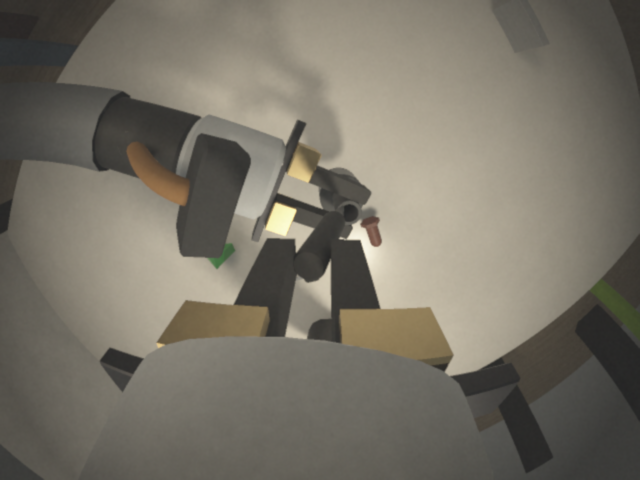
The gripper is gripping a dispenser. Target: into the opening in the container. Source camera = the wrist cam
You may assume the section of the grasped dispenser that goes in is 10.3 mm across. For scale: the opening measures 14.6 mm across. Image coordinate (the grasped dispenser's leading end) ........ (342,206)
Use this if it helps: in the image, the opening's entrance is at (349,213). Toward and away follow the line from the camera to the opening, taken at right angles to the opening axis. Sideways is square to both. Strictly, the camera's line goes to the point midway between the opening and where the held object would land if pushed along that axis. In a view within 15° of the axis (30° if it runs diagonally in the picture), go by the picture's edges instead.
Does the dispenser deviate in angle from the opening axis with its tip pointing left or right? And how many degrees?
Right, 11°

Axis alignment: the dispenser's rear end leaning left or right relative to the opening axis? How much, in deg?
Left, 11°

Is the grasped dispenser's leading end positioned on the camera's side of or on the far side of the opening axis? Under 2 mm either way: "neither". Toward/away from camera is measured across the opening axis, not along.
Camera's side

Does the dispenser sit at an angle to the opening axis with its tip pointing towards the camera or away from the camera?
Away

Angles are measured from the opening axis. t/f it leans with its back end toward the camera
true

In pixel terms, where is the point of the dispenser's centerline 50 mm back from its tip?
(331,227)

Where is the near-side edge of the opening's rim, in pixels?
(345,204)

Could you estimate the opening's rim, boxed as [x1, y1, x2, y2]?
[339, 204, 358, 222]

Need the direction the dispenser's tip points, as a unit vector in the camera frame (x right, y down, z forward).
[0.22, -0.35, 0.91]

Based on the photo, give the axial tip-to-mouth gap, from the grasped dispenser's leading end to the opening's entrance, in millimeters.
2.3 mm

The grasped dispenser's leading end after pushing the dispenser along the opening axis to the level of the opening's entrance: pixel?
(342,205)

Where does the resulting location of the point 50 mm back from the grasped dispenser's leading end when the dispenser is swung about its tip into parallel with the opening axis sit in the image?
(352,234)

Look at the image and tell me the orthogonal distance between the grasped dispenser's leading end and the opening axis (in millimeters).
8.1 mm
